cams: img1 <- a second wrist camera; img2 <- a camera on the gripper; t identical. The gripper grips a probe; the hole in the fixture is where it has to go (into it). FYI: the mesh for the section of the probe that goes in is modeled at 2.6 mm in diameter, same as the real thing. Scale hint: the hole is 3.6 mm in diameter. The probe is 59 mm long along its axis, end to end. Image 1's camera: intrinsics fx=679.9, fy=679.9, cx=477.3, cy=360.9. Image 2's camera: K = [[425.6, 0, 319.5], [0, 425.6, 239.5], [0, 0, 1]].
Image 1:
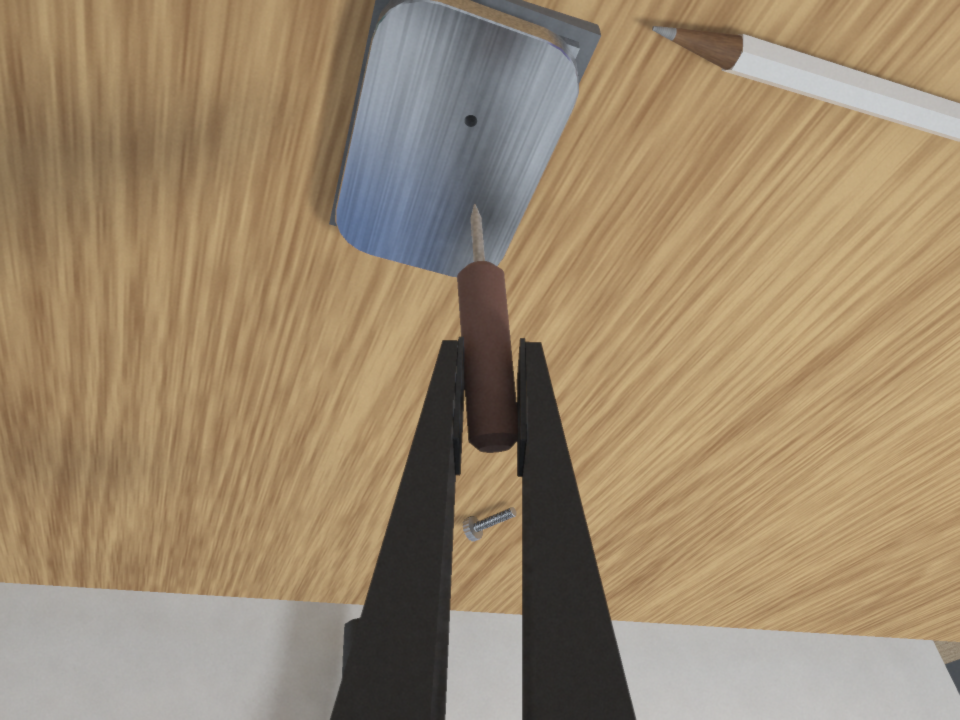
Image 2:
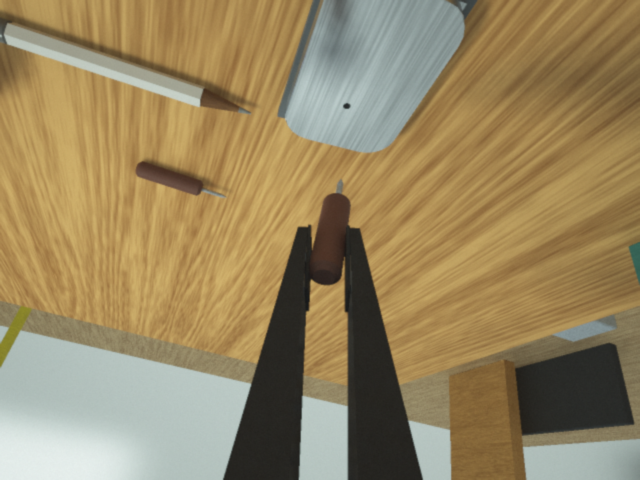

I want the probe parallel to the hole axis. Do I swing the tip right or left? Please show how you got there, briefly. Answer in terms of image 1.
Tip at (474, 204)
50 mm back along its center line: (491, 407)
If it were straight, that would be at (466, 363)
The difference has a component of 30.4 px right
At about 5.02 px/mm, that's 30.4 / 5.02 = 6.1 mm
Its tail end leans asin(6.1 / 50) = 7° that way, so its tip points left
So: Right
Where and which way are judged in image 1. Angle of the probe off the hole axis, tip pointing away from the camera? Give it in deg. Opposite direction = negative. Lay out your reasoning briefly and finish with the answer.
Tip at (474, 204)
50 mm back along its center line: (491, 407)
If it were straight, that would be at (466, 363)
The difference has a component of 55.9 px away from the camera
At about 3.19 px/mm, that's 55.9 / 3.19 = 17.5 mm
Its tail end leans asin(17.5 / 50) = 20° that way, so its tip points towards the camera
So: -20
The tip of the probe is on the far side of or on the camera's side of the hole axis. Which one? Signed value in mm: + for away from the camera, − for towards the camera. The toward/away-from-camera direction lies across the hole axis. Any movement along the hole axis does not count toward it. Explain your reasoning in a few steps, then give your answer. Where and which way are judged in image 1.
Image 1: tip at (474, 204), hole at (470, 120)
Image 2: tip at (341, 179), hole at (346, 106)
Let g be the gap along the axis, d the offset away from image 1's camera, and s the offset to the right in image 1
s ≈ 2.3 mm
In image 1 it looks 18.4 mm out along the axis: 0.49 g + 0.87 d - 0.01 s = 18.4
In image 2 it looks 28.9 mm out along the axis: 0.68 g - 0.73 d - 0.08 s = 28.9
Solving: g = 40.8 mm, d = -1.8 mm
So: -1.8
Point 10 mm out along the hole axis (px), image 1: (469, 140)
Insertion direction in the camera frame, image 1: [0.03, -0.75, 0.66]
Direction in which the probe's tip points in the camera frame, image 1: [-0.07, -0.93, 0.35]
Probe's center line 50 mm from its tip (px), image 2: (327, 258)
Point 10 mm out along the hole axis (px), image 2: (346, 121)
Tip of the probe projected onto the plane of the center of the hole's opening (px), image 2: (341, 108)
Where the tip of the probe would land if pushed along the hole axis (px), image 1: (479, 115)
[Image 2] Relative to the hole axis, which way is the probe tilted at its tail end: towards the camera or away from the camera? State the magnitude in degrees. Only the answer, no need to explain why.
Towards, 21°
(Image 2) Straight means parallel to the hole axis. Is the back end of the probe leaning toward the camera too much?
Yes
